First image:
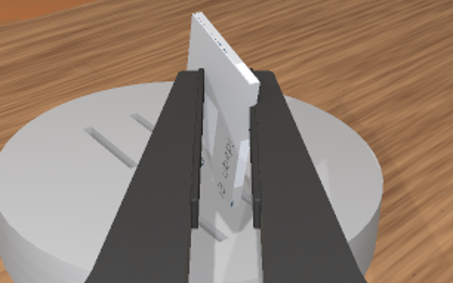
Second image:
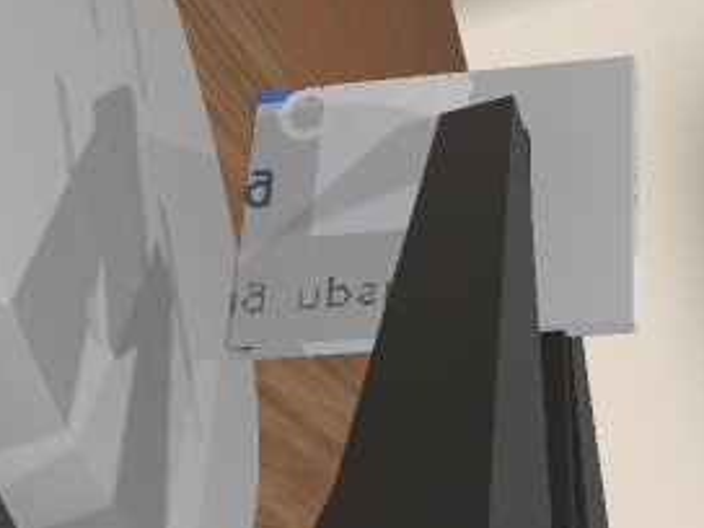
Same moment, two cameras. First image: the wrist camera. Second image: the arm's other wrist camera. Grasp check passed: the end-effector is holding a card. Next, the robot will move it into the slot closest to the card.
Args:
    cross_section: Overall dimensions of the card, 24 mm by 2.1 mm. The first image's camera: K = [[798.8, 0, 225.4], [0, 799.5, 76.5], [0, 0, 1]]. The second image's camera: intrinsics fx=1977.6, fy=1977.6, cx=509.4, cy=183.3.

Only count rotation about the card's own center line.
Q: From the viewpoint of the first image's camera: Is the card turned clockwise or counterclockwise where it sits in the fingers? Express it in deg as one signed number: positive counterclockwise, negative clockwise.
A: 27
